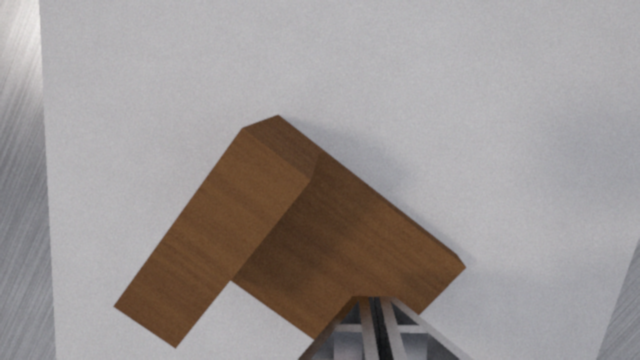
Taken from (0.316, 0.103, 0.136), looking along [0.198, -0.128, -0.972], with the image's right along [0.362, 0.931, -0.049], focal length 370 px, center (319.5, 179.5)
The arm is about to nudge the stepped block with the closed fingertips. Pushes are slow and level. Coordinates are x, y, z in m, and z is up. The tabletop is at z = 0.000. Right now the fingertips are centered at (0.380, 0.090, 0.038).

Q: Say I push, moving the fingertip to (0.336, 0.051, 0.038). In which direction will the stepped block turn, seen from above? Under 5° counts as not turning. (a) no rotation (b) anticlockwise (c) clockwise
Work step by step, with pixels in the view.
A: The push goes from (373, 313) to (192, 224).
In the view, it goes mostly left.
The center of mass is at (285, 237). Projected to the push's height, it's at (275, 264).
The push's line passes through the center of mass.
Pushing left, through the center of mass, slides it with almost no turn.
Answer: a

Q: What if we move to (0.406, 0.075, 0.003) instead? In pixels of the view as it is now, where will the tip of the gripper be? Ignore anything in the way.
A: (351, 328)

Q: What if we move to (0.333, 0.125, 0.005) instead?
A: (415, 114)

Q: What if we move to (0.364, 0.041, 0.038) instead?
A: (202, 317)

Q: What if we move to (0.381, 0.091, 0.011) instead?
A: (370, 273)

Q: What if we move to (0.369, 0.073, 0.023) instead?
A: (310, 276)
